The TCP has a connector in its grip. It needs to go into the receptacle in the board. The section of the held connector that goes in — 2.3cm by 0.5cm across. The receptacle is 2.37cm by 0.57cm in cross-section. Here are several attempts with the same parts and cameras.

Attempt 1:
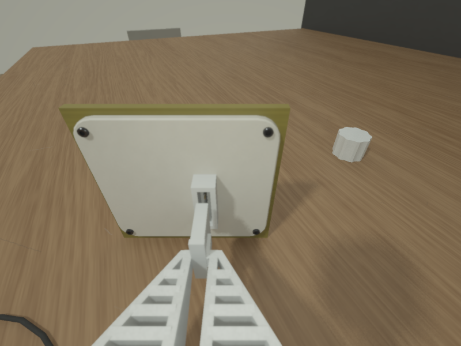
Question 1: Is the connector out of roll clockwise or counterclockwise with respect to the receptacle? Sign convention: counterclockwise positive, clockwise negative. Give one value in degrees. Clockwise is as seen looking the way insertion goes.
0
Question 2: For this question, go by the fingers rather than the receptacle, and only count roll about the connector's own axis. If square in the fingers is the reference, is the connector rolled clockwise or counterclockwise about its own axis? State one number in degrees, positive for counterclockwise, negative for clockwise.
0
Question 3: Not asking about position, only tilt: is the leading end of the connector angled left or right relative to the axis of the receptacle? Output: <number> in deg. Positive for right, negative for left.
0
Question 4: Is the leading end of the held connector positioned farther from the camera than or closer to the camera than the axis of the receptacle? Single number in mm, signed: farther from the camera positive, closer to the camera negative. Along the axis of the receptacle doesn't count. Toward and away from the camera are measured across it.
0
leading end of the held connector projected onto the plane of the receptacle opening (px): [205, 210]

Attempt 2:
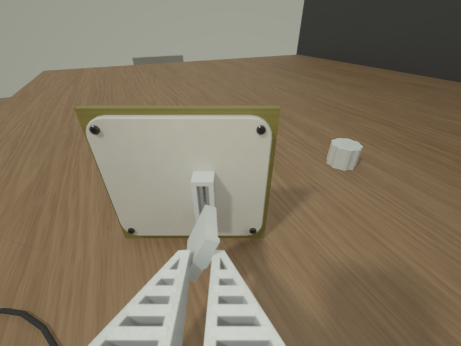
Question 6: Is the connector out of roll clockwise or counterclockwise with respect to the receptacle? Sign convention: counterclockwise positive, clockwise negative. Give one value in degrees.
-25
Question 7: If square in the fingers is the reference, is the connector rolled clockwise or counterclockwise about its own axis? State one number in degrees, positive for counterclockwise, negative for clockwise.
-25
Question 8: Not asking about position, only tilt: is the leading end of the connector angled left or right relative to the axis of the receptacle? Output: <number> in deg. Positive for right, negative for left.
-5
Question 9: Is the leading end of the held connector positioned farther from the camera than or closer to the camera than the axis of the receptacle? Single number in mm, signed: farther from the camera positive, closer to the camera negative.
0
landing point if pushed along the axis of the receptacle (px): [203, 205]

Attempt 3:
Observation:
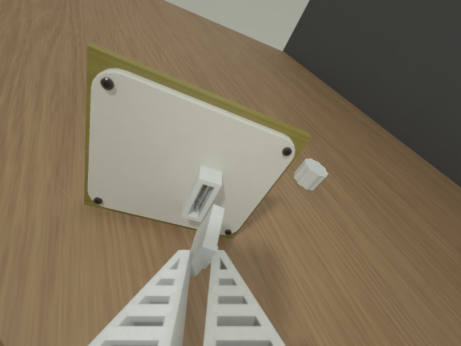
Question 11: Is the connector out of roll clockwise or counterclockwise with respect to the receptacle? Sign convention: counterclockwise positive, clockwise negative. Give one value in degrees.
-1
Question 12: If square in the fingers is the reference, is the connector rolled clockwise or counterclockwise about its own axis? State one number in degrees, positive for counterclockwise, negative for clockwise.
-24
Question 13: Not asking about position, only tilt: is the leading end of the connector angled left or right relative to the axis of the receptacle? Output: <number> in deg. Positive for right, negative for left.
9
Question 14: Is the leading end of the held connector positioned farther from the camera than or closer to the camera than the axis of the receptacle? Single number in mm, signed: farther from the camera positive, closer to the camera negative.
1
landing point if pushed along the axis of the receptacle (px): [210, 205]

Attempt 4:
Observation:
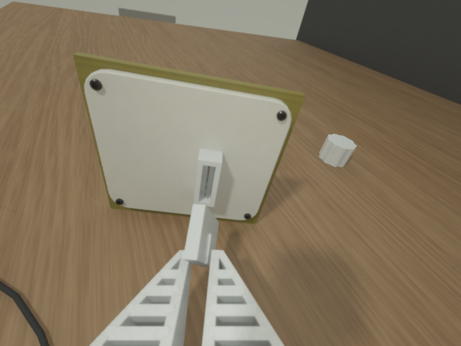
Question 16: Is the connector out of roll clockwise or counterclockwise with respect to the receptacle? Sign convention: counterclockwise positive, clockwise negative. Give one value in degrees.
19
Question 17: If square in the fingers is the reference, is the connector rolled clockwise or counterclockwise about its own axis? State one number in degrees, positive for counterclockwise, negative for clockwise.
10
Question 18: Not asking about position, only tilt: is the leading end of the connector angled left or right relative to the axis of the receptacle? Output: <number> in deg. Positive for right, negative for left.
2
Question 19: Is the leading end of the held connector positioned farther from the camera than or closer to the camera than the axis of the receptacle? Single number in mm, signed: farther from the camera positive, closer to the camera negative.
2
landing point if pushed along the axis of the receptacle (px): [209, 188]

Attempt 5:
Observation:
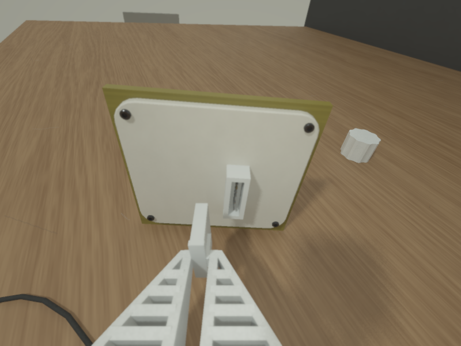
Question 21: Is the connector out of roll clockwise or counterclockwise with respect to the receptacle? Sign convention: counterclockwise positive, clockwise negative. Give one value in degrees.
5
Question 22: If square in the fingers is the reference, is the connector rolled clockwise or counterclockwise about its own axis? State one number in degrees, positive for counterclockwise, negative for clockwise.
0
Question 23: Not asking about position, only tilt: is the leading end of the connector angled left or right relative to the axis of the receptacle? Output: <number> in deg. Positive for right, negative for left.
0
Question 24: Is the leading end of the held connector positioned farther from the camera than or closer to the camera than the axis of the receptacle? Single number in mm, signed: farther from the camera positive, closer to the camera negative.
2
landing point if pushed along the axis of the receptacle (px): [206, 202]

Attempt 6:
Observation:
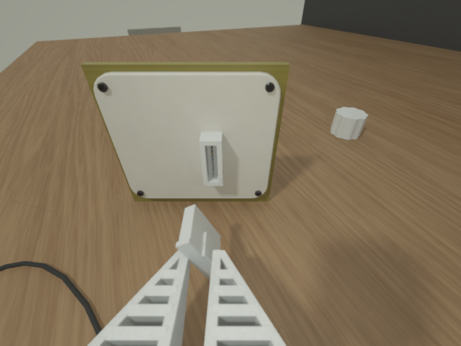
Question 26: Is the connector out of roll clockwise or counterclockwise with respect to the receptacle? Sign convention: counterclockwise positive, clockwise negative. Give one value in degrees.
26
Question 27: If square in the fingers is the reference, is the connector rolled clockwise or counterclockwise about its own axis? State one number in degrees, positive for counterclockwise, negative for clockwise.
26
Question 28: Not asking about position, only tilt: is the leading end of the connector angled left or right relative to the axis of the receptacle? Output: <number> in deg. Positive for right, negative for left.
-1
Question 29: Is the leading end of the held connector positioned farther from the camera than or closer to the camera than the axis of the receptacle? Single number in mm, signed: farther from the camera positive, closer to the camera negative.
12
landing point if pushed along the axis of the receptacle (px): [208, 182]

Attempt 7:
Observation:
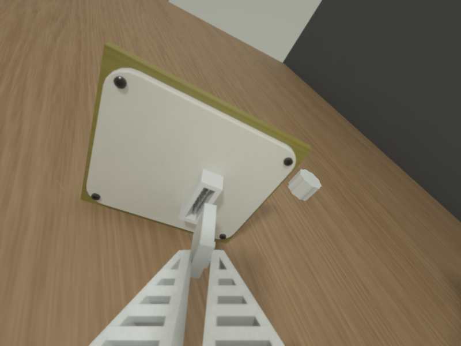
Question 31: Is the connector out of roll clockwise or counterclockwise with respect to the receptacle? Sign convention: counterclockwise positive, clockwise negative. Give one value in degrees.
10
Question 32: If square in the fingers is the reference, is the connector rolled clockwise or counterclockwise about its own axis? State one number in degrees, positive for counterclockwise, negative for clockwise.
-18
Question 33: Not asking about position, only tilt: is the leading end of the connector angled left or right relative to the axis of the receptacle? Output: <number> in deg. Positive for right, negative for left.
0
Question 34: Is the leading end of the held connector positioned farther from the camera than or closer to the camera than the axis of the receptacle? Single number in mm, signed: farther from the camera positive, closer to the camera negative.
0
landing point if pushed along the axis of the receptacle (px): [205, 206]

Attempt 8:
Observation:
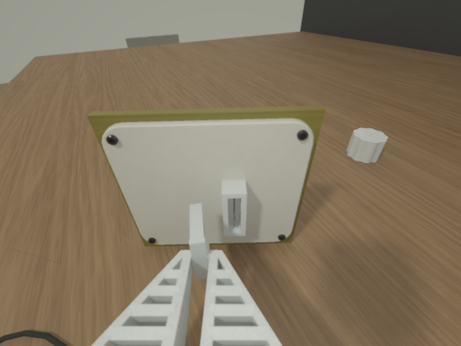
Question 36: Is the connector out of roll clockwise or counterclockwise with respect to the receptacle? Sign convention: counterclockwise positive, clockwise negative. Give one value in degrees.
-1
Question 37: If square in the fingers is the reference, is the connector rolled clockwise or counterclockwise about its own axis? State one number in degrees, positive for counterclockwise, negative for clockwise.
0
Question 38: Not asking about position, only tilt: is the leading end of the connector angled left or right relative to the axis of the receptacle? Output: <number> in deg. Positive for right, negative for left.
-8
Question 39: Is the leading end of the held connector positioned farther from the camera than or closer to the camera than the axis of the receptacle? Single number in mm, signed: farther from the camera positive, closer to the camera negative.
2
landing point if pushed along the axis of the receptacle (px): [198, 218]
